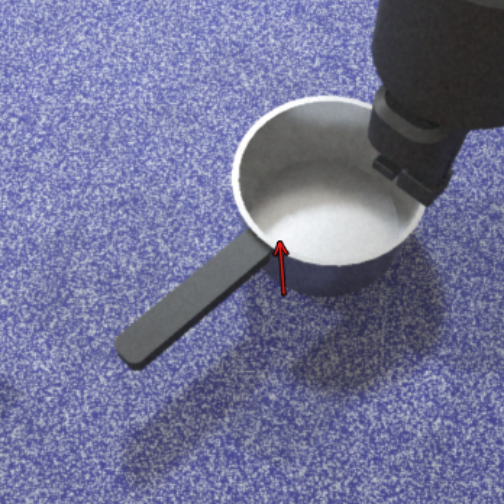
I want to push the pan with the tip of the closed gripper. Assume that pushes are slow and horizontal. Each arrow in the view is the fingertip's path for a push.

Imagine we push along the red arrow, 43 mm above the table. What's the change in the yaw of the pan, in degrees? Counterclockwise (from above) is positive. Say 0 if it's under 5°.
-14

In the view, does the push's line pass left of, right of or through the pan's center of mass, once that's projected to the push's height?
Left of it

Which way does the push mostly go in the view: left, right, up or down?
up

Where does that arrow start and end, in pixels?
From (283, 294) to (279, 242)
